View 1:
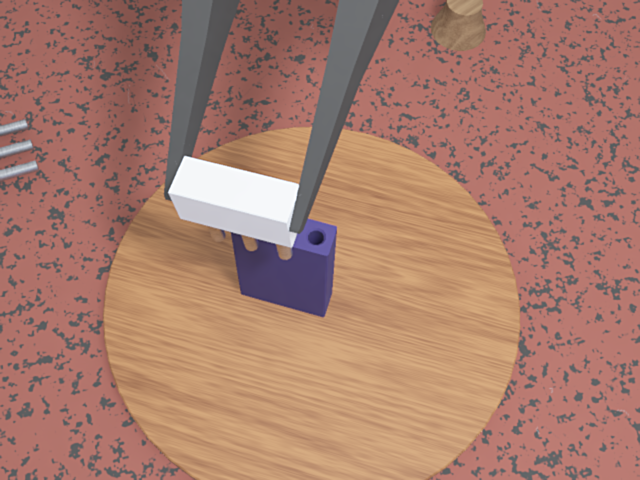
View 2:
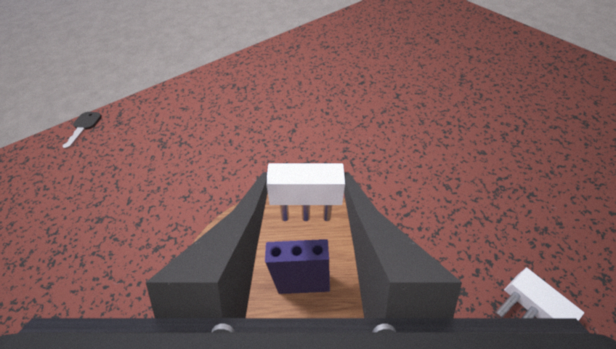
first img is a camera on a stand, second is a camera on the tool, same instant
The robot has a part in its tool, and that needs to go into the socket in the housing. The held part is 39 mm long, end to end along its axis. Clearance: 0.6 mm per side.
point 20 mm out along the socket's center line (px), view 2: (293, 234)
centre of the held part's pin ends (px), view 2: (306, 217)
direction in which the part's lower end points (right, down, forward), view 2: [0.00, 0.66, 0.75]

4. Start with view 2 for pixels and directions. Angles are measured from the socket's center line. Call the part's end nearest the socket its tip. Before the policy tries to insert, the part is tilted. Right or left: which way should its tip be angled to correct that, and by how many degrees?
Right, 4 degrees

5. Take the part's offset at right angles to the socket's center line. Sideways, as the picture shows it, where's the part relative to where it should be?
Too far right

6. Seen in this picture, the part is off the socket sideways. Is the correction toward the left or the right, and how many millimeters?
Toward the left, 8.3 mm
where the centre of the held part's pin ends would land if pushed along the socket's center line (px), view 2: (307, 227)
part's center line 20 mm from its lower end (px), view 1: (243, 217)
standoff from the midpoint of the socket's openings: 10.8 mm
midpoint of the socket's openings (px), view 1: (283, 228)
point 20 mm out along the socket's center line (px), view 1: (282, 199)
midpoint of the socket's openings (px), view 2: (296, 250)
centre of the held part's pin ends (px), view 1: (251, 244)

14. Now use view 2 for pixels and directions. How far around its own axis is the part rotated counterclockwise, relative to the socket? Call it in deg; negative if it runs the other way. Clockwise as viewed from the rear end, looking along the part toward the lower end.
-1

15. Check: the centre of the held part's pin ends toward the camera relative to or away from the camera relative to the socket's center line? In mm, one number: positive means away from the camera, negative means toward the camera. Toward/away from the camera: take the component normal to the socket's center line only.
+13.7

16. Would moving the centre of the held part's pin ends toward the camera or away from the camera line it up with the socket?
toward
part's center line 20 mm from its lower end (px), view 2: (305, 196)

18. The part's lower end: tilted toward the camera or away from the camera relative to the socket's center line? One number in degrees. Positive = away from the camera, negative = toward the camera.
-3

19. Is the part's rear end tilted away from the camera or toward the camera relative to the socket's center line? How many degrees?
3° away
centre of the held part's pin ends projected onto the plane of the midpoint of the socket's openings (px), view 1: (253, 258)

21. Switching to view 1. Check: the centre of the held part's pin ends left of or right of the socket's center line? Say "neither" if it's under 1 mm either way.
left
